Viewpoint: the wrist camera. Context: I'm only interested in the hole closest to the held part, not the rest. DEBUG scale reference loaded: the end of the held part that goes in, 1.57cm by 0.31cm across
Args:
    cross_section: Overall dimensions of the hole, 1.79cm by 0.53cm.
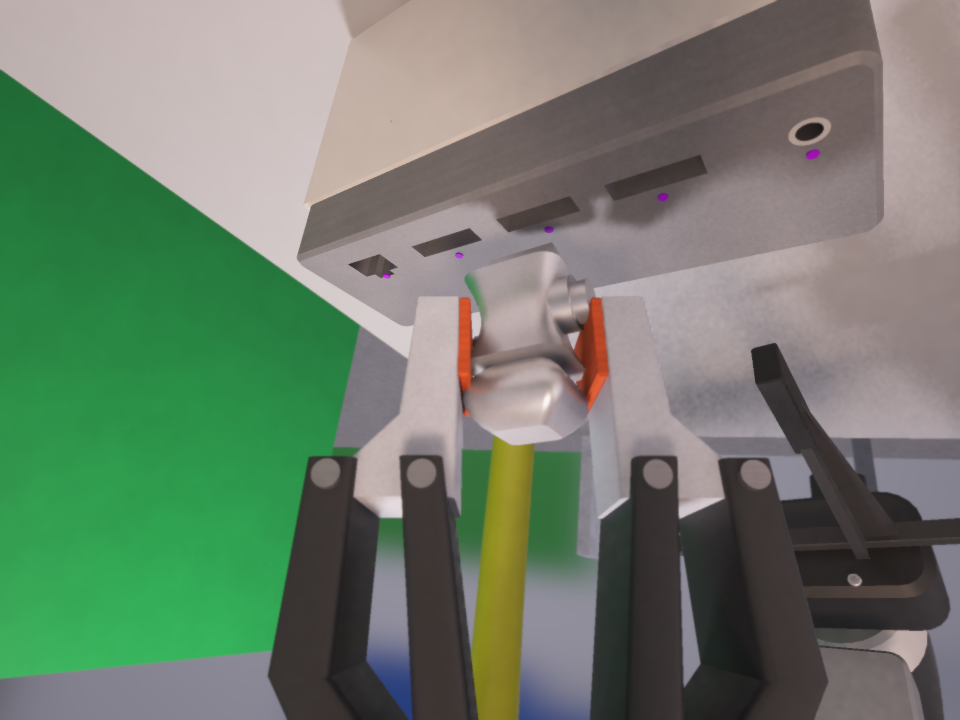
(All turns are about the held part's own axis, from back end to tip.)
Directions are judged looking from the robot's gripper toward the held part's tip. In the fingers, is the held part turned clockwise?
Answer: no
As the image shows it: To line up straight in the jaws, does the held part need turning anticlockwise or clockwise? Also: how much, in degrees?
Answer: 27° clockwise
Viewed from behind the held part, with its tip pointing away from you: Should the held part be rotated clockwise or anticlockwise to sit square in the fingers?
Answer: clockwise
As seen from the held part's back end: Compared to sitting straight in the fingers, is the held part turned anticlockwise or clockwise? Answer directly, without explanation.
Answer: anticlockwise
